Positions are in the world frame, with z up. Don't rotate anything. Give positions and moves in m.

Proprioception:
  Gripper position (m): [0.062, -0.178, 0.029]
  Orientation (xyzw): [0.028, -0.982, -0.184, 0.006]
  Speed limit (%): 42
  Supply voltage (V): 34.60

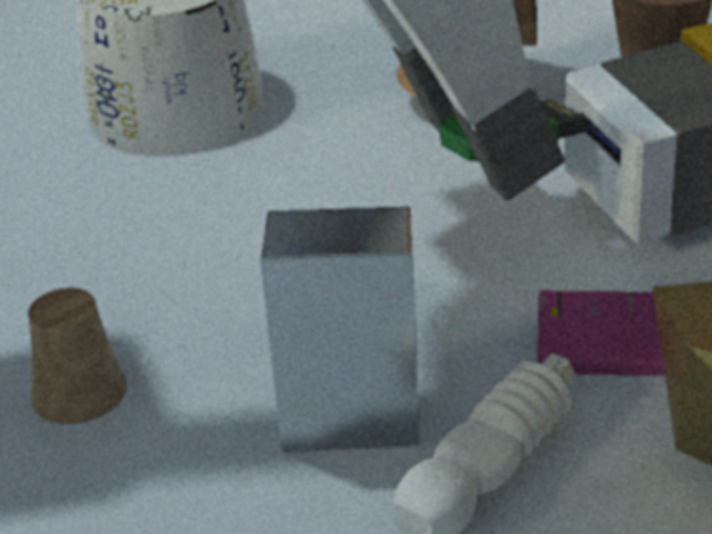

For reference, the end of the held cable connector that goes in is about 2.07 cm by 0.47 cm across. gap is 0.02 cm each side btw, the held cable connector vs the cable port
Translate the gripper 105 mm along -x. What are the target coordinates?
[-0.043, -0.178, 0.029]
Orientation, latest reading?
[0.028, -0.982, -0.184, 0.006]
